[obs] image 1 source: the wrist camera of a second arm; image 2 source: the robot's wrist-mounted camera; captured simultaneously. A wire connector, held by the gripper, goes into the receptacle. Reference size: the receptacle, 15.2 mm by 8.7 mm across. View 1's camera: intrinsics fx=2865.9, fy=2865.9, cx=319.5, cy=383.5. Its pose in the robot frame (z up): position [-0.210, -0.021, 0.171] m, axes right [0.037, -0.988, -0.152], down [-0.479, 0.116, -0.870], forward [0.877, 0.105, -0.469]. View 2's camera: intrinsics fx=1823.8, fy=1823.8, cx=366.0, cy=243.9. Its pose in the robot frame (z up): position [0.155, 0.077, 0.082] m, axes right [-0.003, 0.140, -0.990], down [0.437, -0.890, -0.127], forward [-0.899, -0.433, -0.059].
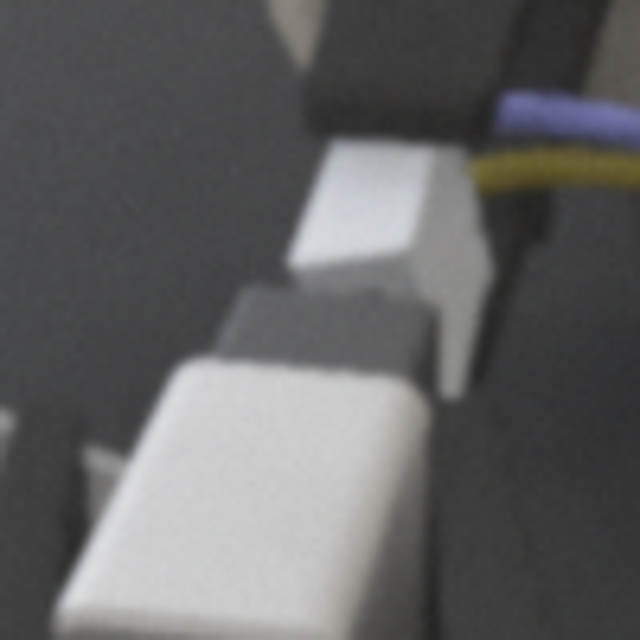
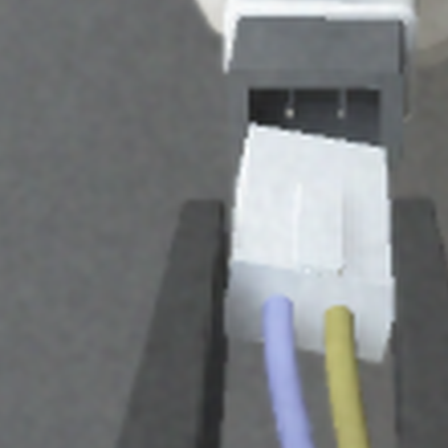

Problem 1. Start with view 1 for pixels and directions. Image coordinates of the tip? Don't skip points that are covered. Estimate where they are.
x=370, y=351
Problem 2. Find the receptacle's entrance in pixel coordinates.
x=342, y=421
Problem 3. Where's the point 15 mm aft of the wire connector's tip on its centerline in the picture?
x=396, y=262
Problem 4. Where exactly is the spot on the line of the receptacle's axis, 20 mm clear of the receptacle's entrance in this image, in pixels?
x=396, y=284
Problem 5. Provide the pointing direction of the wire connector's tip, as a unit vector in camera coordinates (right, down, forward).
[-0.15, 0.46, -0.88]
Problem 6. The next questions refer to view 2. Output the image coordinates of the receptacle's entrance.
x=315, y=120
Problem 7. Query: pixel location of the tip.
x=310, y=168
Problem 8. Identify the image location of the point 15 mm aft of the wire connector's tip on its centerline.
x=309, y=240
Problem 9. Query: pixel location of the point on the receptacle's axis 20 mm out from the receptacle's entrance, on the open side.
x=304, y=220
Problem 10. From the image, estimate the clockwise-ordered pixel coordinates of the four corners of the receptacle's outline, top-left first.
x=247, y=87, x=381, y=88, x=381, y=153, x=250, y=151
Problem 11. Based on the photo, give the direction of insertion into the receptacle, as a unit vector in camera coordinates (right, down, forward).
[0.03, -0.58, 0.81]
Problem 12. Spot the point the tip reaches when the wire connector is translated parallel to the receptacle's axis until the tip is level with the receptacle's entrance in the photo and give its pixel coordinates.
x=315, y=120
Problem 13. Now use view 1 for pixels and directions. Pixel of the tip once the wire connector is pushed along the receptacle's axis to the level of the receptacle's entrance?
x=343, y=422
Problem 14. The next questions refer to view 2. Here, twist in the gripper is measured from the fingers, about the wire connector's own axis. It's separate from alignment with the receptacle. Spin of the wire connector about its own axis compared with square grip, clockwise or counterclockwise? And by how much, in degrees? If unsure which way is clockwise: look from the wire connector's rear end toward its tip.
13 deg clockwise
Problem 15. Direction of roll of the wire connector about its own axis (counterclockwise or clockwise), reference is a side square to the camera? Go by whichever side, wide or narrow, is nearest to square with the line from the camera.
Clockwise
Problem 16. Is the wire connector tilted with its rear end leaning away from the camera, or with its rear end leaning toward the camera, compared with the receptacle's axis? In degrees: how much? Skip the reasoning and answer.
4 deg toward
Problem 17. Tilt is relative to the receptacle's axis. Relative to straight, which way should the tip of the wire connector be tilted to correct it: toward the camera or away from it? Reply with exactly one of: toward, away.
toward
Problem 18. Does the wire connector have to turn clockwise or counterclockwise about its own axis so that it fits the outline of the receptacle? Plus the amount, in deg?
13 deg counterclockwise
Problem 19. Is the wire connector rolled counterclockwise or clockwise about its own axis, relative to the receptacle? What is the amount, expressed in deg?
13 deg clockwise
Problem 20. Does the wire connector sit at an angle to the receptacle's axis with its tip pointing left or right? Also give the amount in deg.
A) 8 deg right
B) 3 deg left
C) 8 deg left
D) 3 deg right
B
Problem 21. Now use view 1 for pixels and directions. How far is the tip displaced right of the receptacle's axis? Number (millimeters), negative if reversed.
0.0
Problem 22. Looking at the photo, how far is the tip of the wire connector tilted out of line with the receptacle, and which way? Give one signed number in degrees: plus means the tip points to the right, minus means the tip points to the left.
2°
